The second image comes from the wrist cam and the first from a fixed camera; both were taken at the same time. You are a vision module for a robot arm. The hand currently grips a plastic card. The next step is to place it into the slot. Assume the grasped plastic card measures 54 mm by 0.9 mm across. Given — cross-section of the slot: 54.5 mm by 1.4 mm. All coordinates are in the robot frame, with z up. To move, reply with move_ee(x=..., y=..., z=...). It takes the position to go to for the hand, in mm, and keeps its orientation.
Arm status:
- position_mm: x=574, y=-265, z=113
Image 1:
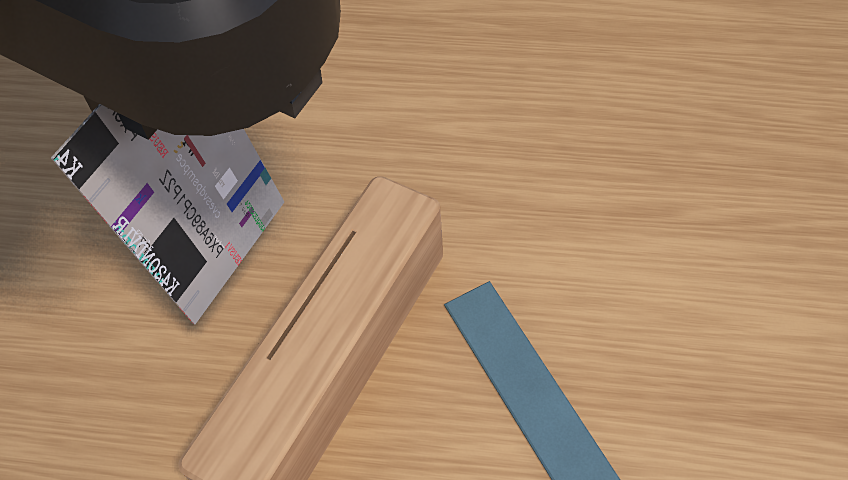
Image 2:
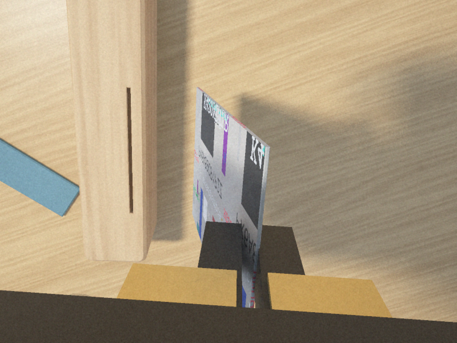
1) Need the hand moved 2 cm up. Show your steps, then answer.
Now at x=574, y=-265, z=113
Move by x=0, y=0, z=20
x: 574 + 0 = 574
y: -265 + 0 = -265
z: 113 + 20 = 133
Answer: move_ee(x=574, y=-265, z=133)
